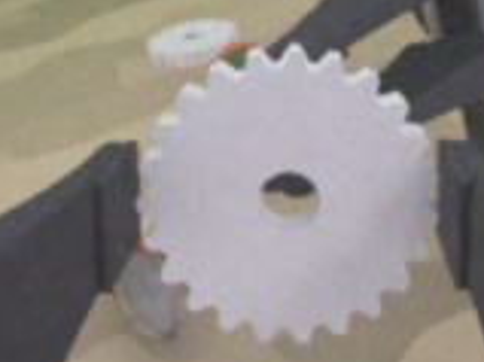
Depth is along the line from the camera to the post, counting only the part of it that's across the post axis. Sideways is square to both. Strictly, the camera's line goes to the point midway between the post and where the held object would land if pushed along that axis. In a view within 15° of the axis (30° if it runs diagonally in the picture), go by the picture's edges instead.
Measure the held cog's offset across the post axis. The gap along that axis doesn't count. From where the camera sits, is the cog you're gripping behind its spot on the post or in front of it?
In front
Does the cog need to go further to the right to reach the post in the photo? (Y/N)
Y
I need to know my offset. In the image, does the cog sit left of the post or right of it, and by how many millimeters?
Left of it, 3 mm
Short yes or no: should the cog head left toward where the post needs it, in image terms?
No
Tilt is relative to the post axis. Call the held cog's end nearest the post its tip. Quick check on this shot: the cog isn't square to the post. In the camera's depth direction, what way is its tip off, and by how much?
Away from the camera, 4°
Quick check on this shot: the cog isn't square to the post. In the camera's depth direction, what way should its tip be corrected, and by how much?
Toward the camera, 4°
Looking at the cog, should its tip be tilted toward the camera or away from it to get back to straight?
toward
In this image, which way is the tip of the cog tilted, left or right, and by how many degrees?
Right, 8 degrees
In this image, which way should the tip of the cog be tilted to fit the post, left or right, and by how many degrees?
Left, 8 degrees
